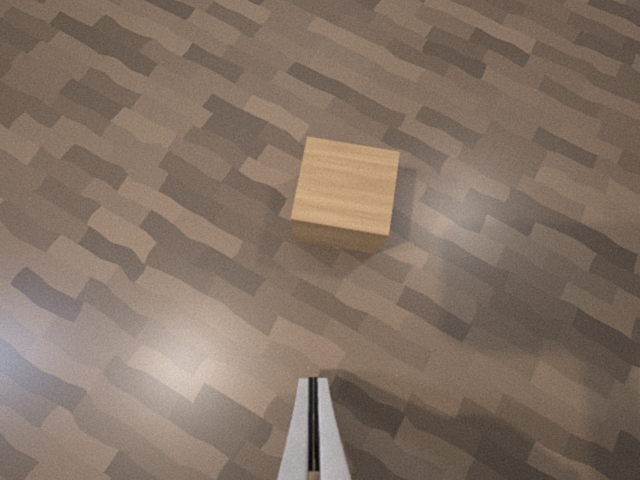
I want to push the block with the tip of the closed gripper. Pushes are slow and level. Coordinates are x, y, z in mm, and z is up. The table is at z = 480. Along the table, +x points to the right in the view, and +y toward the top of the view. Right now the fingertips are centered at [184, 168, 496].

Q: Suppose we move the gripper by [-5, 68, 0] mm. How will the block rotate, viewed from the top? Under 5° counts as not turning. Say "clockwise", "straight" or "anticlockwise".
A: clockwise
